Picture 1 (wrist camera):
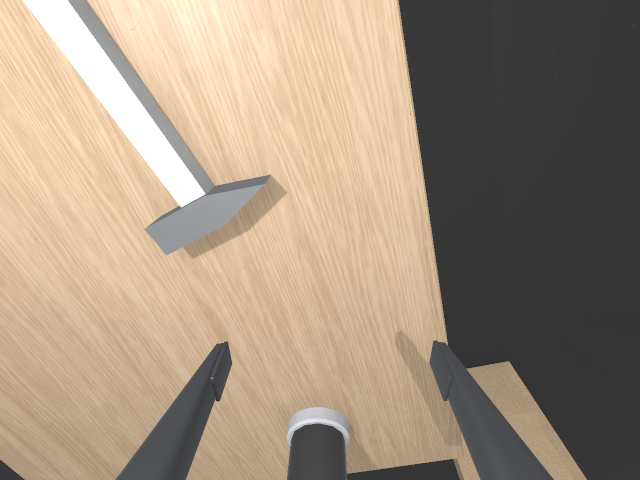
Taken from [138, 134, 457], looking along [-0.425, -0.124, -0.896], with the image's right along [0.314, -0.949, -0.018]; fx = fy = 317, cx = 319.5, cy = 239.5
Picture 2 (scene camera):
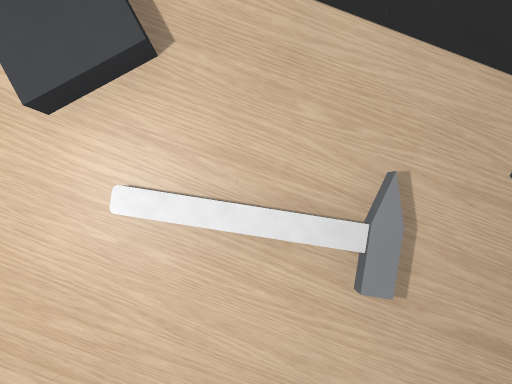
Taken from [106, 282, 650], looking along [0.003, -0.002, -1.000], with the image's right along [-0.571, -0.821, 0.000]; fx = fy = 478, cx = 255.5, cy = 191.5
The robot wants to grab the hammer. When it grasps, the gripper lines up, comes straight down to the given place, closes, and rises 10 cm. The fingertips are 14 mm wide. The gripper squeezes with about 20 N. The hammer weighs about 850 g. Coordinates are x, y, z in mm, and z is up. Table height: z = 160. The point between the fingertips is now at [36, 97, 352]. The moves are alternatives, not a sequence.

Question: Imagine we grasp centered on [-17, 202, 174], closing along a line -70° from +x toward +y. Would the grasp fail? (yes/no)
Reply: yes

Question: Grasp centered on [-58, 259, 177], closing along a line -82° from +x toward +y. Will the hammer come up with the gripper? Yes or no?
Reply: No
